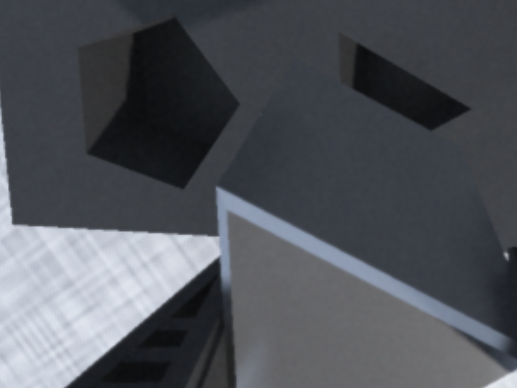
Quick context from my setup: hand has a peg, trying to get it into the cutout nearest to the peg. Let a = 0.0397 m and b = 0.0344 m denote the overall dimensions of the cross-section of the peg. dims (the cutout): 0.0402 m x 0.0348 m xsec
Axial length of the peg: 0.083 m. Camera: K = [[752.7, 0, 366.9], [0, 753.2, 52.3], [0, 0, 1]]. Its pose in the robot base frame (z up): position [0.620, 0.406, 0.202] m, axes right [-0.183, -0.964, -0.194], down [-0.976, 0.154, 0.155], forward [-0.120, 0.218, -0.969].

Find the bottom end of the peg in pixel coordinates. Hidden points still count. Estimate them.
(352, 147)

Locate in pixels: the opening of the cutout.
(383, 107)

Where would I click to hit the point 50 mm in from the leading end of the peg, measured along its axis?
(344, 241)

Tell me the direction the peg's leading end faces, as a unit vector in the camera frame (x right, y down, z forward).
[0.01, -0.16, 0.99]

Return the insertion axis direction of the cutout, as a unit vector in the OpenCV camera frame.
[0.19, -0.16, 0.97]

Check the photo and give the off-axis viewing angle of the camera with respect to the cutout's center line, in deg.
17°

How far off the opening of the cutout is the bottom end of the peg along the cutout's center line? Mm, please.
38.3 mm

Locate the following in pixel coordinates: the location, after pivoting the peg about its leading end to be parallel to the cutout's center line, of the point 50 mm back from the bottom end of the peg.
(282, 239)

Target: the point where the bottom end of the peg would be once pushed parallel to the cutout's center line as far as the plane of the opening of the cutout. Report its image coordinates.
(383, 107)

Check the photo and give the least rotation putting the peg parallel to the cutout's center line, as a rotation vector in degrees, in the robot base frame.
[-11, 2, 0]

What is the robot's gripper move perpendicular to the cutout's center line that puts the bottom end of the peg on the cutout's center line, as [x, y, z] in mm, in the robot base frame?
[0.0, 0.1, 0.0]

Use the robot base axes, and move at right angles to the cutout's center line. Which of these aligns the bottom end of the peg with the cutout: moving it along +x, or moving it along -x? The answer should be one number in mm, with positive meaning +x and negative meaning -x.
0.0

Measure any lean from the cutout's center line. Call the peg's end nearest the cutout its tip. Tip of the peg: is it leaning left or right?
Left.

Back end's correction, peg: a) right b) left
b

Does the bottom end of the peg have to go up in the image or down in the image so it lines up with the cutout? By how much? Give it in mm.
0.0 mm
